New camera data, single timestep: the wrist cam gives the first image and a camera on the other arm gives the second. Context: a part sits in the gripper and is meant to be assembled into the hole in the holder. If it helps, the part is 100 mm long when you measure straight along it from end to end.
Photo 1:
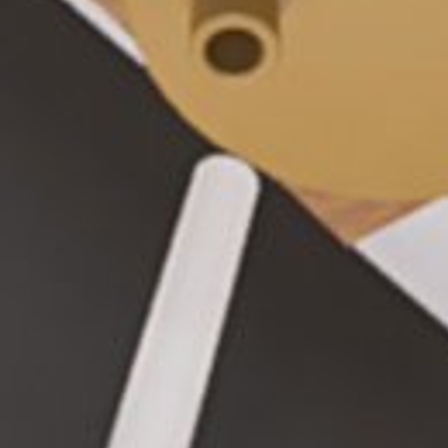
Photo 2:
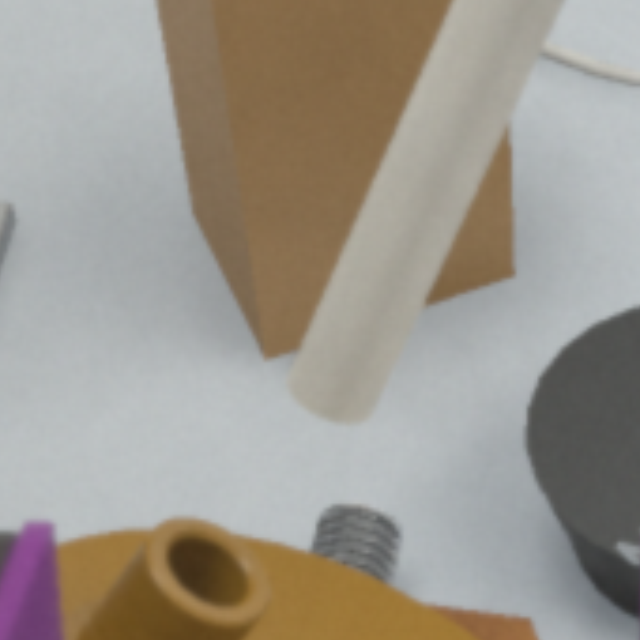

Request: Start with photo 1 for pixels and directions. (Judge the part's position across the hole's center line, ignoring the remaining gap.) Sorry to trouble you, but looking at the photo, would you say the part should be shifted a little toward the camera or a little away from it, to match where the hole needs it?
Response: toward
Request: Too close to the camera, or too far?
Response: Too far.
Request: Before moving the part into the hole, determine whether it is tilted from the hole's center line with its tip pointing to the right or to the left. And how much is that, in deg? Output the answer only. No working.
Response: Right, 10°
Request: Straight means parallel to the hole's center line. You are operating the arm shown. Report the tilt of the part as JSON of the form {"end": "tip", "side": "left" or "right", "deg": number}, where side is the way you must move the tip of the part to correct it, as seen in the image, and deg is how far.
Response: {"end": "tip", "side": "left", "deg": 10}
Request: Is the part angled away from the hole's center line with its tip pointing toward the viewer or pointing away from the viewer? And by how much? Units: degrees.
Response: Away, 1°
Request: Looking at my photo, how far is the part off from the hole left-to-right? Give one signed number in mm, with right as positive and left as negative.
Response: -0.8 mm
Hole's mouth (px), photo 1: (234, 53)
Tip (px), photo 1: (226, 180)
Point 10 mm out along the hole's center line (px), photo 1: (233, 95)
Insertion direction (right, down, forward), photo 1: [0.00, -0.77, 0.64]
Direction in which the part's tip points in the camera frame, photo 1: [0.18, -0.74, 0.65]
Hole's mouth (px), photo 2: (210, 568)
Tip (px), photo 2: (330, 394)
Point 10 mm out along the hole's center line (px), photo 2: (257, 506)
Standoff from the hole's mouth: 27.3 mm
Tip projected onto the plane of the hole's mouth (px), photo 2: (199, 571)
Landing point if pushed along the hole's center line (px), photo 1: (229, 60)
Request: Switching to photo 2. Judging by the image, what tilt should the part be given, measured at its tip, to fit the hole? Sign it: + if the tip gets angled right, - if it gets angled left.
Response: -10°
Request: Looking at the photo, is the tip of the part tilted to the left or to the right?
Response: To the right.
